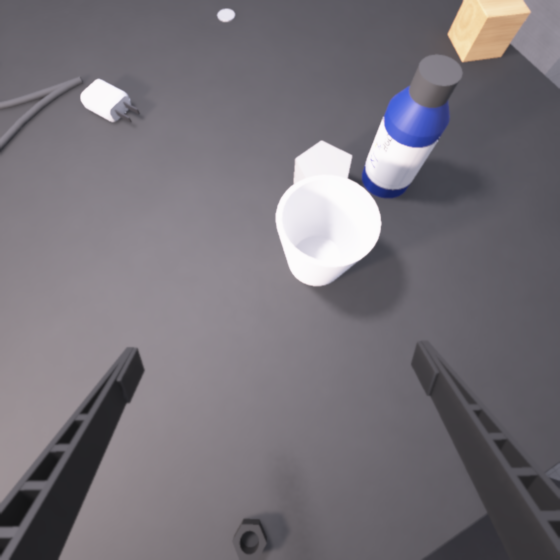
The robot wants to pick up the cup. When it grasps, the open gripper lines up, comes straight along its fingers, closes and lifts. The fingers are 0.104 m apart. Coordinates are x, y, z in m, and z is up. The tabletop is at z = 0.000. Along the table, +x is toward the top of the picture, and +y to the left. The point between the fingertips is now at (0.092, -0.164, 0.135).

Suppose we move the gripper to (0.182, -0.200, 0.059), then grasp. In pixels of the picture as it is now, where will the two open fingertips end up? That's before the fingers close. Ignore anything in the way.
(255, 237) and (402, 235)

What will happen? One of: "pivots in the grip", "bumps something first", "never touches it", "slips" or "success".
success

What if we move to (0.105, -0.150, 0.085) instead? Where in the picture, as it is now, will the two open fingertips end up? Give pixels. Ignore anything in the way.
(155, 343) and (347, 339)

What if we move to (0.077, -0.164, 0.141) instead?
(127, 402) and (427, 395)

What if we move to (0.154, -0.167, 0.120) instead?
(177, 232) and (388, 229)

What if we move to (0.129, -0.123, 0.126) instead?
(68, 275) and (302, 271)

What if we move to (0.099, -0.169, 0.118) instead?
(169, 347) and (406, 342)

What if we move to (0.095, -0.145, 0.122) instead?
(108, 354) and (355, 348)

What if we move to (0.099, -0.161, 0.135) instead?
(134, 341) and (401, 336)

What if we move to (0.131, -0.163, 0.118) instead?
(165, 278) and (385, 274)
